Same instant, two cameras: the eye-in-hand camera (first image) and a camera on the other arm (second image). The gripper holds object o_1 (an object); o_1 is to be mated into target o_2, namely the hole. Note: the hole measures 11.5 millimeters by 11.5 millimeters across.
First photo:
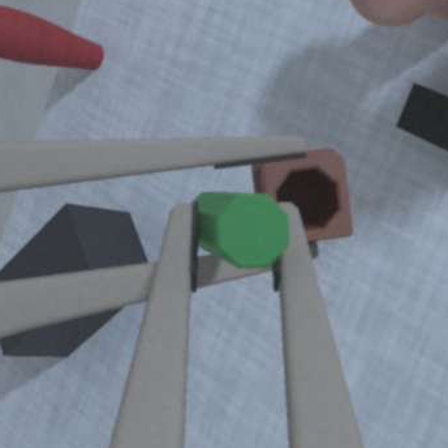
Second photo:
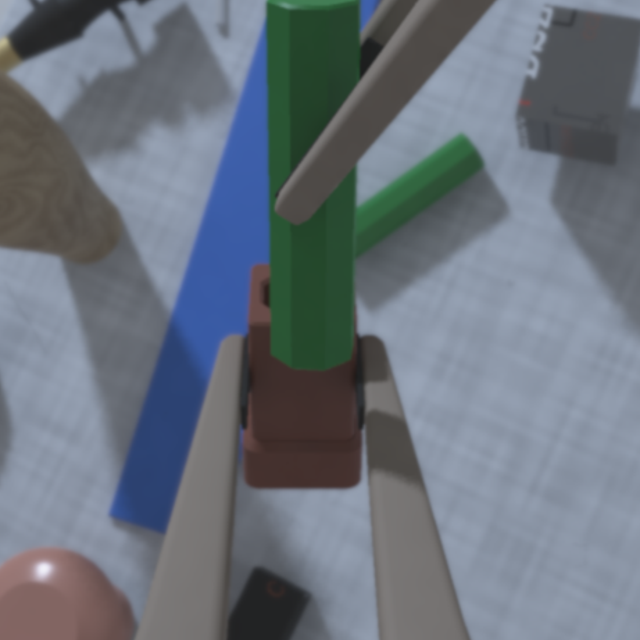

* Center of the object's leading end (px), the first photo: (213, 220)
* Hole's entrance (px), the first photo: (307, 200)
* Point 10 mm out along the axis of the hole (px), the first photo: (311, 202)
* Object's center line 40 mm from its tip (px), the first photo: (245, 229)
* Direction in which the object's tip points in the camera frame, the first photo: [-0.15, -0.02, 0.99]
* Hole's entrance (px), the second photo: (302, 291)
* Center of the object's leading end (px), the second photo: (312, 351)
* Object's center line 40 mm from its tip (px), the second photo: (313, 56)
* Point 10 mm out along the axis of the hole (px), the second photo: (302, 234)
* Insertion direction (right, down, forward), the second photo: [0.00, 0.81, 0.59]
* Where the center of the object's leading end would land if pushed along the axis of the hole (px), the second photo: (312, 368)
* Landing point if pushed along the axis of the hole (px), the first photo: (213, 219)
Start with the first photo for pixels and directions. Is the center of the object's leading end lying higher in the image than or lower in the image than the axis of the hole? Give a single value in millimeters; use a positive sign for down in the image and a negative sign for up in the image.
4
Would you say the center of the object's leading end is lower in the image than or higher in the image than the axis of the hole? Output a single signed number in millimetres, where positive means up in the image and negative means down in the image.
-4
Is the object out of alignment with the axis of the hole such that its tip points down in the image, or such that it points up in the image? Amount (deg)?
Down, 1°
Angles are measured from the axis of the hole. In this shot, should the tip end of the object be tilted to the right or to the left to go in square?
It should be tilted to the right.
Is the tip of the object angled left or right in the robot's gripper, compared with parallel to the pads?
Left
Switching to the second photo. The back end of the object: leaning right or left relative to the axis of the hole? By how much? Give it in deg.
0°
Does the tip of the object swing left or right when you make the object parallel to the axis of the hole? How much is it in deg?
0°
